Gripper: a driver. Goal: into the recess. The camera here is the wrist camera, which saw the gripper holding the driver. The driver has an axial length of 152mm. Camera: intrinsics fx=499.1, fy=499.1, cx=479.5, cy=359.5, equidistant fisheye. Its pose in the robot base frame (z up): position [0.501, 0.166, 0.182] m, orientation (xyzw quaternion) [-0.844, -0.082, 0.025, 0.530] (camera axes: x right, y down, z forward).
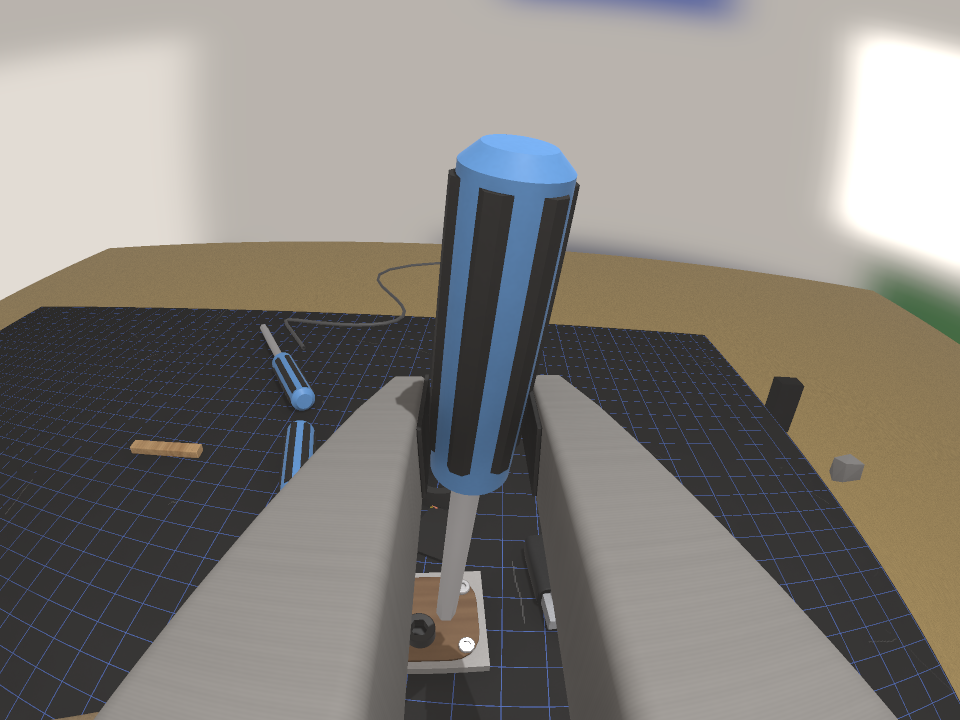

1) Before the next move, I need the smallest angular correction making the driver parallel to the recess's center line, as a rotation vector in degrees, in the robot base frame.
[3, -2, -1]
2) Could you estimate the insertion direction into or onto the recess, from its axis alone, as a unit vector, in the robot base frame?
[-0.07, 0.26, -0.96]
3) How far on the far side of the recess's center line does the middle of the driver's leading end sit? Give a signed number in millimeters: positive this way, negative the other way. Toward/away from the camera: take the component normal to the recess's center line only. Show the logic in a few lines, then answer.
Leading end at (445, 613), recess at (419, 627)
Gap along the axis ≈ 13.9 mm
Pushed straight in, it lands at (445, 625)
Its miss has a component of 1.6 px away from the camera
Scale that way ≈ 2.44 px/mm
Offset = 1.6 / 2.44 = 0.7 mm
Final answer: 0.7
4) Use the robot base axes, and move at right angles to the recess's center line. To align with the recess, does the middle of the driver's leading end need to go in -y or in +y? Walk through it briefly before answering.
Move right ≈ -9.8 mm, along [0.97, 0.26, 0.00]
Move away from the camera ≈ -0.7 mm, along [-0.25, 0.93, 0.27]
y: -9.8 × 0.26 + -0.7 × 0.93 = -3.2 mm
Final answer: -y
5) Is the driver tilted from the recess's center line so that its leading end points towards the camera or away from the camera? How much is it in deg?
Towards, 3°
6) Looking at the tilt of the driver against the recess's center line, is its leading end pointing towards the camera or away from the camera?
Towards
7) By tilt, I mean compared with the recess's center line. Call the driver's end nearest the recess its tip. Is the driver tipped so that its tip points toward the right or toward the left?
Its tip points toward the left.
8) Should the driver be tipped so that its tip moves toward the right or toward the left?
Its tip should move toward the right.
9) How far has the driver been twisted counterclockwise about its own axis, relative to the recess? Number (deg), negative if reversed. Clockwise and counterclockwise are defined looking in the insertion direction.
-4
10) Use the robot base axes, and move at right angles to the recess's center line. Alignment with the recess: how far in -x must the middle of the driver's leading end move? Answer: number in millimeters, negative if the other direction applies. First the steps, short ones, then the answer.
Move right ≈ -9.8 mm, along [0.97, 0.26, 0.00]
Move away from the camera ≈ -0.7 mm, along [-0.25, 0.93, 0.27]
x: -9.8 × 0.97 + -0.7 × -0.25 = -9.3 mm
Final answer: 9.3
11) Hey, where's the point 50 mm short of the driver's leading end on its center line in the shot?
(457, 544)
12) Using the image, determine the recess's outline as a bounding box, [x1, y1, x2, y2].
[410, 619, 428, 634]
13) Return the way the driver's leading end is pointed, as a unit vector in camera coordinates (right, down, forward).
[-0.12, 0.78, 0.62]
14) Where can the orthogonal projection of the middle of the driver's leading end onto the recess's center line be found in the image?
(417, 615)
